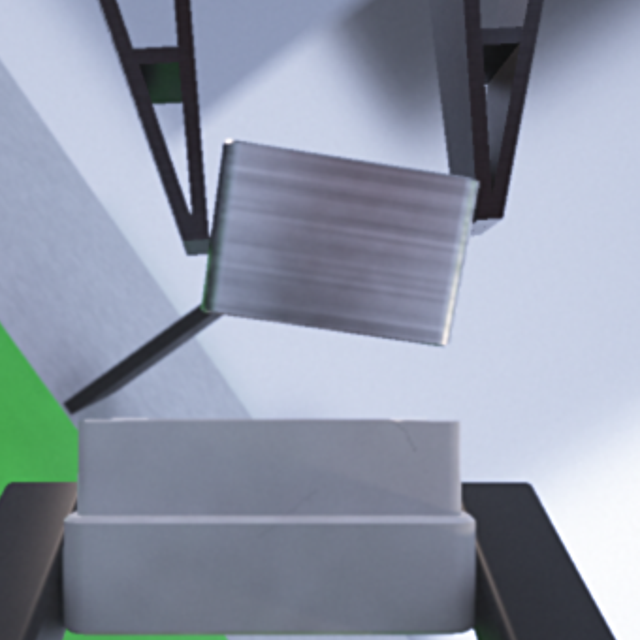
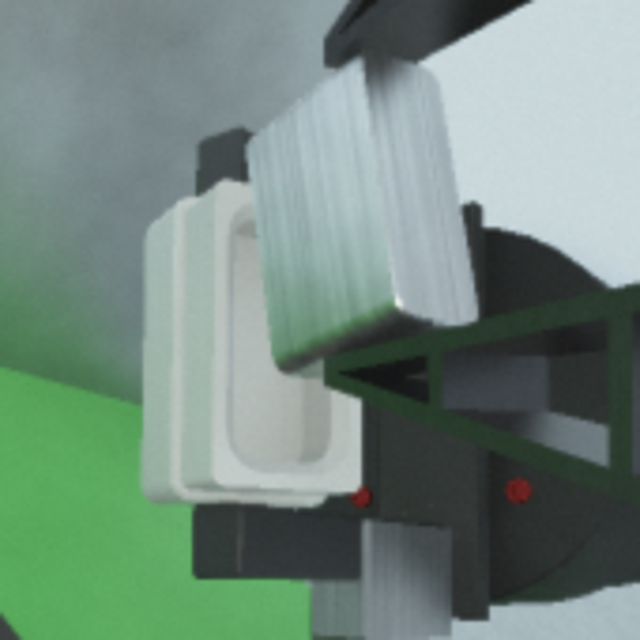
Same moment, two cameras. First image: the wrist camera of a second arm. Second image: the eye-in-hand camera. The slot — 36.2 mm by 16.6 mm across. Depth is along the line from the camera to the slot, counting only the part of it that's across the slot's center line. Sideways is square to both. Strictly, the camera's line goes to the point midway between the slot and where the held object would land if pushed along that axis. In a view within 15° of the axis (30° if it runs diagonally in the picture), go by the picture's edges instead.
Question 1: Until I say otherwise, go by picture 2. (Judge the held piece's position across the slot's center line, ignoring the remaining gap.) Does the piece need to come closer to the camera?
No.
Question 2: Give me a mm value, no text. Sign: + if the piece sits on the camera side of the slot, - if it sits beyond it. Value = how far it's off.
2.0
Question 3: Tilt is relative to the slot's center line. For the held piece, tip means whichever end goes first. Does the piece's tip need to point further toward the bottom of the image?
No
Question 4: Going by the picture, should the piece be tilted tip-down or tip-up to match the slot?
tip-up
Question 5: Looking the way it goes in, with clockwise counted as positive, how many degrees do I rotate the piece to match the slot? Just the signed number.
+3
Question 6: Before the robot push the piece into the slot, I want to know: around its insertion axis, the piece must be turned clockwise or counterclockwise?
Clockwise
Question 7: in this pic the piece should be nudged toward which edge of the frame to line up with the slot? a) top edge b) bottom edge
b
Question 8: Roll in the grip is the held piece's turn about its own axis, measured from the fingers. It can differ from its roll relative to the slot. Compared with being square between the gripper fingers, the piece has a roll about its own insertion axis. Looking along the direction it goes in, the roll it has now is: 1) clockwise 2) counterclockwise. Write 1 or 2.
1
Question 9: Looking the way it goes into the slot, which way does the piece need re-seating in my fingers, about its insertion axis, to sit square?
Counterclockwise
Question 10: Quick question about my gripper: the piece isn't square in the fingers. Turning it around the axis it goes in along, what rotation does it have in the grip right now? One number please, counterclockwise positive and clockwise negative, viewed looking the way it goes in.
-2°
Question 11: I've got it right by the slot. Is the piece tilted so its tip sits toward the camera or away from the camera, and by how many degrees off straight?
Tip toward the camera, 13°
